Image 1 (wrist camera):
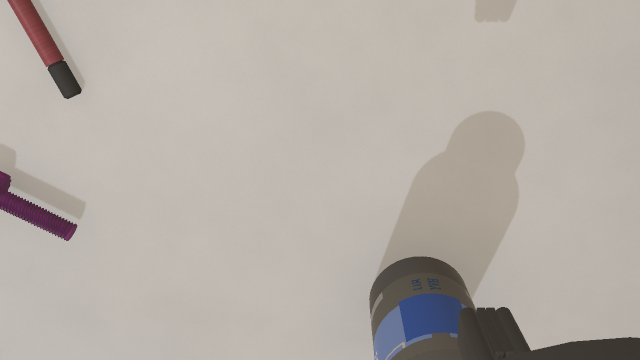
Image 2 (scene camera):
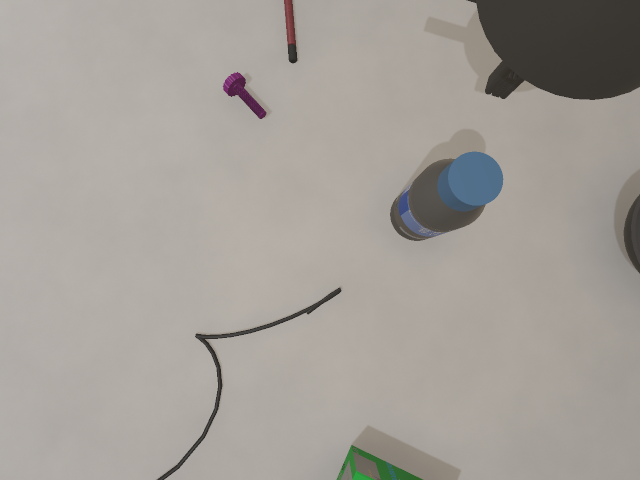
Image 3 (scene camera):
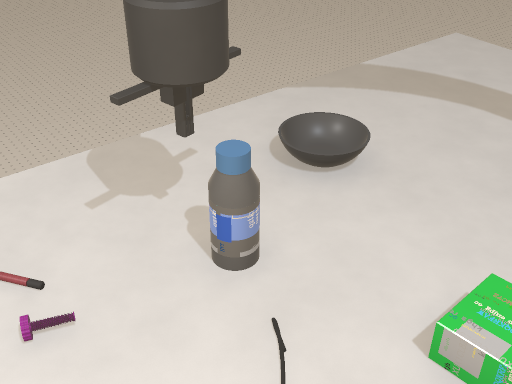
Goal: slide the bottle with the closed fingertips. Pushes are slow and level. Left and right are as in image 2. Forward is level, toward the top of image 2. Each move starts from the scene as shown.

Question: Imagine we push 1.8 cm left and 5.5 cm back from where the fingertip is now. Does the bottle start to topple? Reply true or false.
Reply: true

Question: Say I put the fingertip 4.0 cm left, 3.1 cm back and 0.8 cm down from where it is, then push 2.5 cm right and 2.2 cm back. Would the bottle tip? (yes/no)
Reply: yes

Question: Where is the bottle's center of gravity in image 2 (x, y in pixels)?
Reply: (435, 202)
